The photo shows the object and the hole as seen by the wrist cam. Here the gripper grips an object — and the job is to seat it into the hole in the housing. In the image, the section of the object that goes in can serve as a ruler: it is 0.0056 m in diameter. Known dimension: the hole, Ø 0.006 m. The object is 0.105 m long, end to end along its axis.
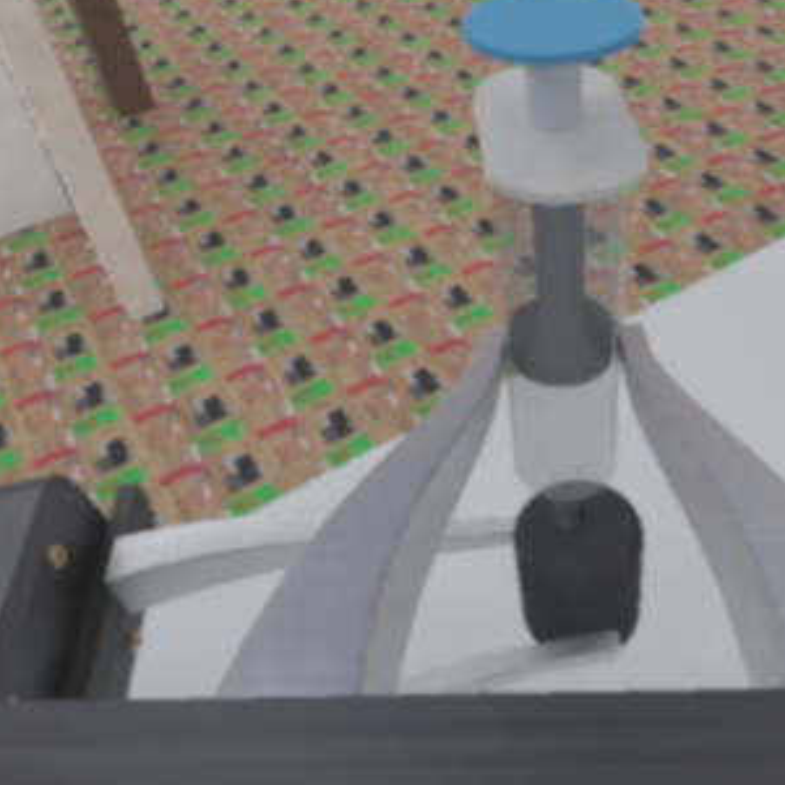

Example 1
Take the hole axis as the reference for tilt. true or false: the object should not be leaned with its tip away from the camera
false

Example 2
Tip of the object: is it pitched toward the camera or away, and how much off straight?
Toward, 5°

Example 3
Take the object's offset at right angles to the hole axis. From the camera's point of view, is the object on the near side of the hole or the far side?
The near side.

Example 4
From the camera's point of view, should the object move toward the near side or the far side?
Toward the far side.

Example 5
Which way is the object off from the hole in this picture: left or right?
left

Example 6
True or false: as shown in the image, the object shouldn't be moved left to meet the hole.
True
